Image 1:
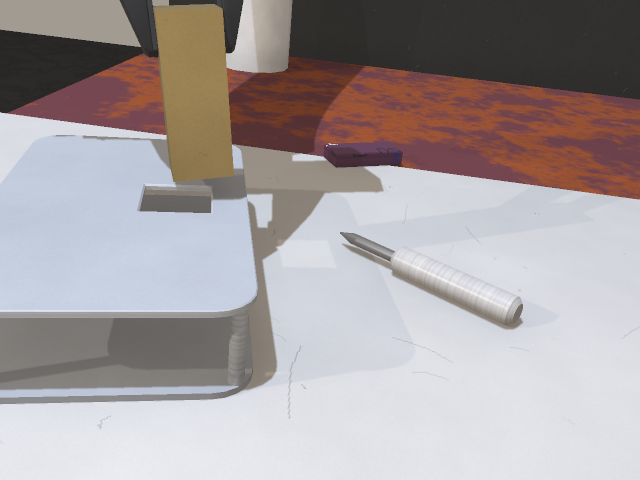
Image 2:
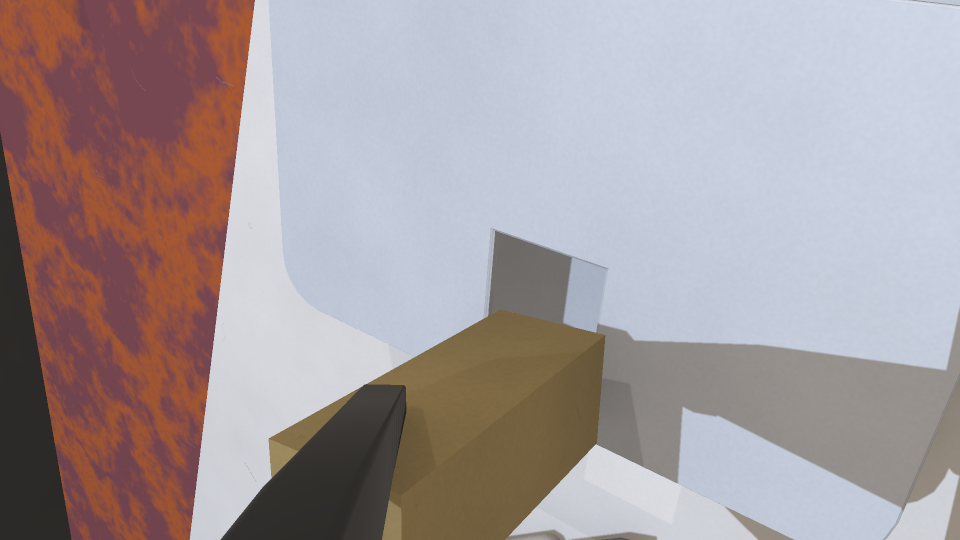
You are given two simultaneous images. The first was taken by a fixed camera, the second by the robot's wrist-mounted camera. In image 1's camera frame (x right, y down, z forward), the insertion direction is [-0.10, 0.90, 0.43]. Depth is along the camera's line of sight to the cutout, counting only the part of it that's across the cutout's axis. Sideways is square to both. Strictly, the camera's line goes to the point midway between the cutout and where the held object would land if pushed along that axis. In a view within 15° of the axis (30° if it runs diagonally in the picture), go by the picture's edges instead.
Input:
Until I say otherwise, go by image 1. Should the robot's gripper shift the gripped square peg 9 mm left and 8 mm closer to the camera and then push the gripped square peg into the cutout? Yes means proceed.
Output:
No. Tilt the gripped square peg's rear end 6 degrees right and 3 degrees closer to the camera, pivoting on its leading end. Turn it 7 degrees clockwise, as seen from its rear end. Then make that move, and push it straight in.
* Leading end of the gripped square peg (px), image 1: (200, 169)
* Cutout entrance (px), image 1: (177, 197)
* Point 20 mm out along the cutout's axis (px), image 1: (177, 146)
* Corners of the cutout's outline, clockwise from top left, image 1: (145, 184), (211, 186), (211, 212), (138, 210)
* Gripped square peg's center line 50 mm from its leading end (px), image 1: (188, 33)
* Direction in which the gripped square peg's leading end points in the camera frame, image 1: [0.01, 0.91, 0.40]
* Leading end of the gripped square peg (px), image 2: (547, 375)
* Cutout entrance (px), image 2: (539, 307)
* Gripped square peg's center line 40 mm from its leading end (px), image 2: (422, 472)
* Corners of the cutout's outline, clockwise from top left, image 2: (493, 231), (604, 270), (586, 382), (484, 338)
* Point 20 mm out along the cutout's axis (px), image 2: (481, 347)
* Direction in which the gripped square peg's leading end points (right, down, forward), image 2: [0.54, -0.25, 0.81]
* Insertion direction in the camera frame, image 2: [0.59, -0.32, 0.74]
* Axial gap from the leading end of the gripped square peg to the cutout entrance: 8 mm
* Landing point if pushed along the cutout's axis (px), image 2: (569, 357)
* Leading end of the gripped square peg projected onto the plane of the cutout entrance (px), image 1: (200, 190)
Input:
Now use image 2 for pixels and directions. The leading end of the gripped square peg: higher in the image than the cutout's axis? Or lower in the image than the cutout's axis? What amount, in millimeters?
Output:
Lower, 12 mm
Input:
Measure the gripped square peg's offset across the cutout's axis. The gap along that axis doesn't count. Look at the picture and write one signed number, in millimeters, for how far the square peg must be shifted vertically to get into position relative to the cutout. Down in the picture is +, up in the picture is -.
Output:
-12 mm
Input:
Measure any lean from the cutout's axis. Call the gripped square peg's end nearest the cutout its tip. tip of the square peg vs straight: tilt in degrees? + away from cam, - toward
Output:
+6°
